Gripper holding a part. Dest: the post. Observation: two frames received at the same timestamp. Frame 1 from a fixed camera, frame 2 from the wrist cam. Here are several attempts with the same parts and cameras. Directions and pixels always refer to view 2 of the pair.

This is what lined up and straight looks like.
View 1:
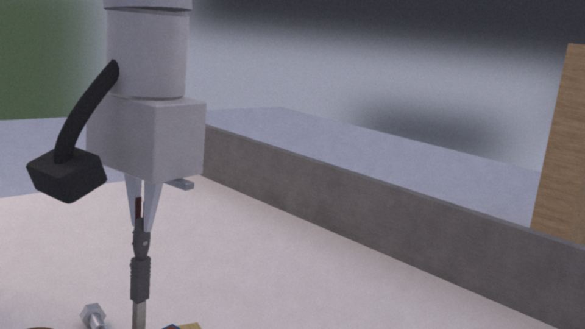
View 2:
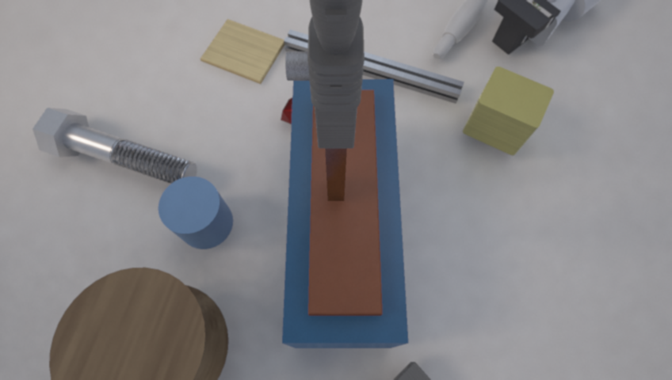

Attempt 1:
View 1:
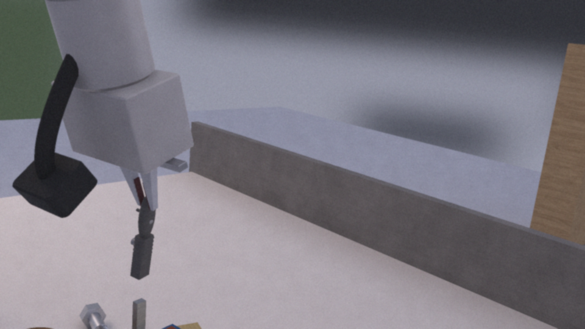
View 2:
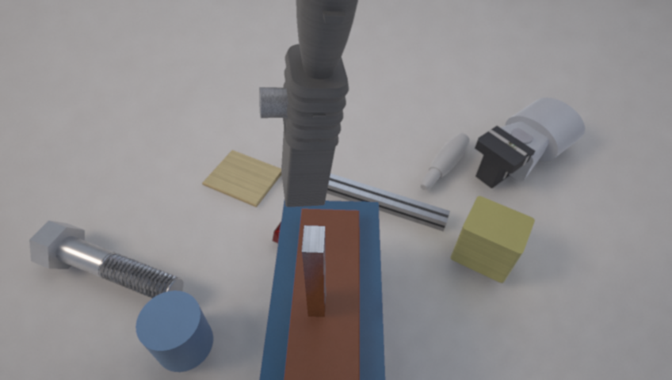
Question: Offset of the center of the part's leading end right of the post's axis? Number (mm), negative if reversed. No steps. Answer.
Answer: -2.4
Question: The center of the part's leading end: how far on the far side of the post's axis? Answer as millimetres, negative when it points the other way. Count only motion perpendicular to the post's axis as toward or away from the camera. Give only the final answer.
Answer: +1.5
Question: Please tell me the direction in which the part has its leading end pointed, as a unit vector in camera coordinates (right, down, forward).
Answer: [-0.14, 0.63, 0.77]

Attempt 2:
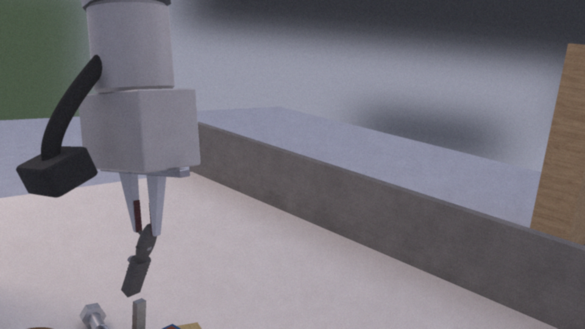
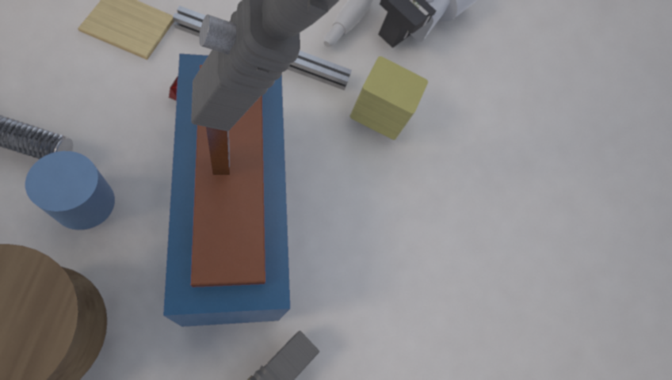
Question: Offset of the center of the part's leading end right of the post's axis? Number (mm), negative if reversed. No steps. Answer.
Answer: -1.5
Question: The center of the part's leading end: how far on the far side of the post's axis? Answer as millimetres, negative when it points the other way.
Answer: -10.1
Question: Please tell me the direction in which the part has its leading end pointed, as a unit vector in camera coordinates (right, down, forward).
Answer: [-0.56, 0.30, 0.78]

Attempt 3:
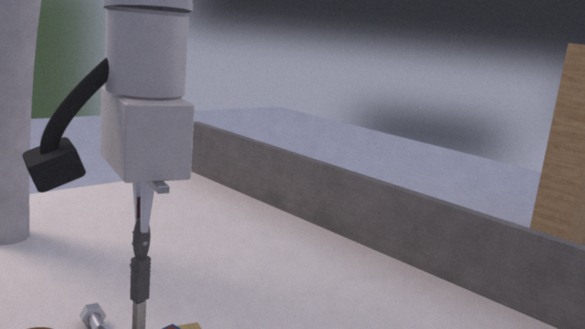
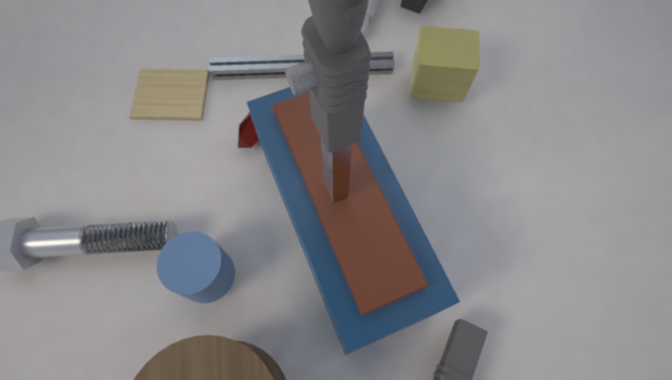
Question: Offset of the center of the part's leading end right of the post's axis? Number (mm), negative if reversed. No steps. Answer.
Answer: 0.0
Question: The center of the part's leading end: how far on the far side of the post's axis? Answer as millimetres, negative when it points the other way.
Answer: 0.0
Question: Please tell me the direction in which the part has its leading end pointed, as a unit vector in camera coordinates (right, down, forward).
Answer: [0.00, 0.37, 0.93]
